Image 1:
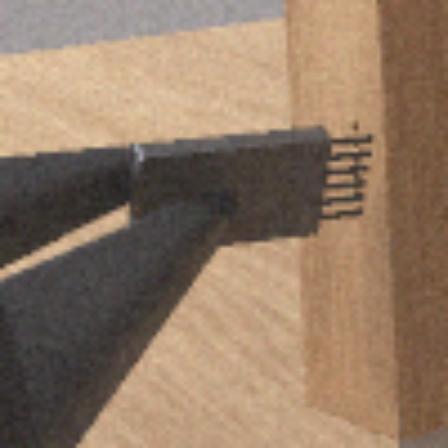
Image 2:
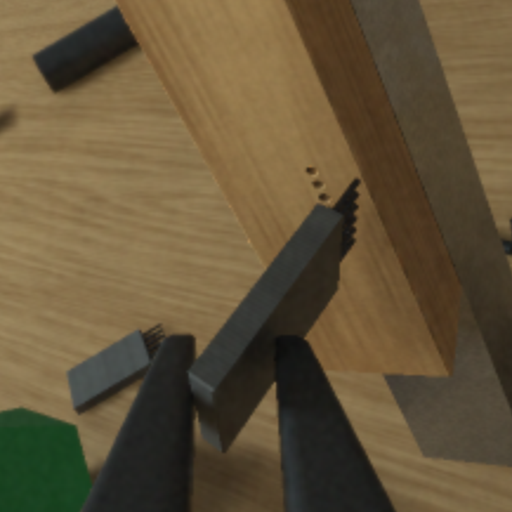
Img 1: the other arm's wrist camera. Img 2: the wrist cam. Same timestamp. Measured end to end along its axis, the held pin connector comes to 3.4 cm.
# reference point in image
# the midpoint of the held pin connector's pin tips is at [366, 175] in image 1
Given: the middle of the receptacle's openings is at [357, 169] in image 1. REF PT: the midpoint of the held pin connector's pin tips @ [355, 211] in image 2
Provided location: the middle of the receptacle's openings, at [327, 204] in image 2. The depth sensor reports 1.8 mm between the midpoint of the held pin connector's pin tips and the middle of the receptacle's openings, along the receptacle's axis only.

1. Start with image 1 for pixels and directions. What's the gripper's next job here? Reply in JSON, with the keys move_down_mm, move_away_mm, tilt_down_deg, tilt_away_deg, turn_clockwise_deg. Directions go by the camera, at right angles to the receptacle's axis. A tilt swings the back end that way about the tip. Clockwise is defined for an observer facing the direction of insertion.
{"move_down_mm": -1.2, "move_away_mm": 4.2, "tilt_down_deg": 8, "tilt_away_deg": -17, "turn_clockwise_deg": -23}
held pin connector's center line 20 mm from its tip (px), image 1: [233, 190]
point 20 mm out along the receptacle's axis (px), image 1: [247, 198]
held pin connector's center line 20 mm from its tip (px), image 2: [275, 320]
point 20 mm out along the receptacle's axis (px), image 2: [294, 320]
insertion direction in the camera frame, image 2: [0.36, -0.61, 0.71]
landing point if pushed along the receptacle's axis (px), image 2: [357, 201]
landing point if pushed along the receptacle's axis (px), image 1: [376, 173]
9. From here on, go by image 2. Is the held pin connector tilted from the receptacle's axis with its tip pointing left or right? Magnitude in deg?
right, 17°
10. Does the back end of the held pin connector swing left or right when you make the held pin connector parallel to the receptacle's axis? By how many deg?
right, 17°
